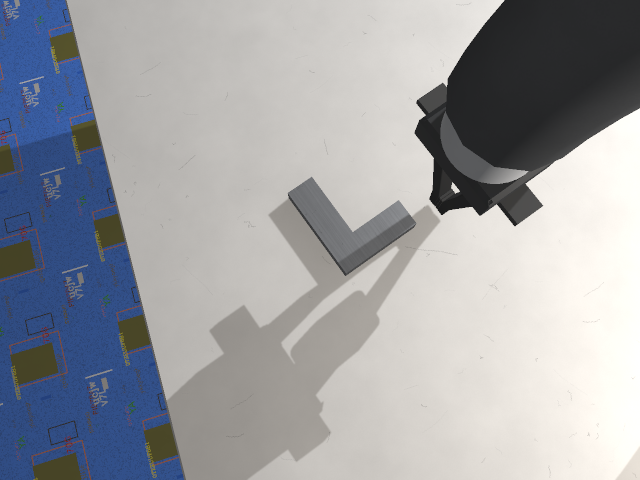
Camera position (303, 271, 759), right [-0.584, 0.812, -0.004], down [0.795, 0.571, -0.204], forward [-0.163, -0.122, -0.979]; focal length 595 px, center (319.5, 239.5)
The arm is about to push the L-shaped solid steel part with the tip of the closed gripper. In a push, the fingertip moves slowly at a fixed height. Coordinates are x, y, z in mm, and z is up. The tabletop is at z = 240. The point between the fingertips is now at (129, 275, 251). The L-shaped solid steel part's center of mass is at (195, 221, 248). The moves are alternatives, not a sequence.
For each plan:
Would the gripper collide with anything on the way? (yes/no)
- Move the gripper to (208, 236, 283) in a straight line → no
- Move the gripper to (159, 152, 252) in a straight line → no
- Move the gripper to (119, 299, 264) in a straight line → no
